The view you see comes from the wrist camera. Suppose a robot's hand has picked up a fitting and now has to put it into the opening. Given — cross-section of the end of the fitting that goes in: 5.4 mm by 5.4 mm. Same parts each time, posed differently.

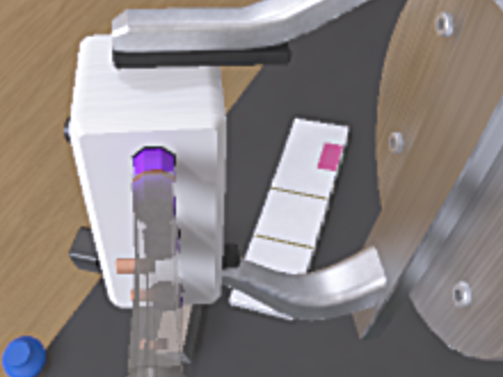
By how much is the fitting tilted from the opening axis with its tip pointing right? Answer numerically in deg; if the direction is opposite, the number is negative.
0
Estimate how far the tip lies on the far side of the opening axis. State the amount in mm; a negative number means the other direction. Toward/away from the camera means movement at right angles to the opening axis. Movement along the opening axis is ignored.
0
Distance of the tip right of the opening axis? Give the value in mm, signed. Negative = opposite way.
0
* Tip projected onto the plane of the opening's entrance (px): [154, 161]
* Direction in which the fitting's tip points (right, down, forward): [-0.04, -0.73, 0.68]

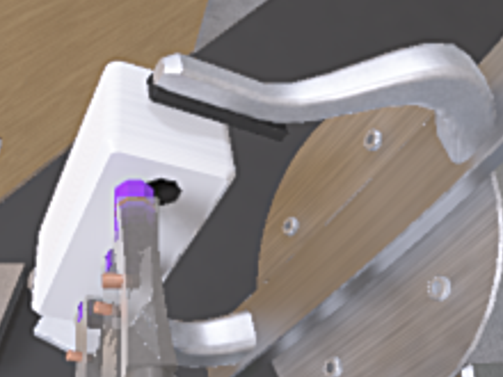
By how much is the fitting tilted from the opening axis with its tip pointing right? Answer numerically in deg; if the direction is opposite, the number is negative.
-2
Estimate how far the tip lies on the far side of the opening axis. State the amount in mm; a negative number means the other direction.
-3
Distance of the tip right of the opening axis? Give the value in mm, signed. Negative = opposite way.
-4
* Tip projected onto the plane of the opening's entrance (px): [133, 179]
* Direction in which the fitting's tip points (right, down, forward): [-0.11, -0.62, 0.78]
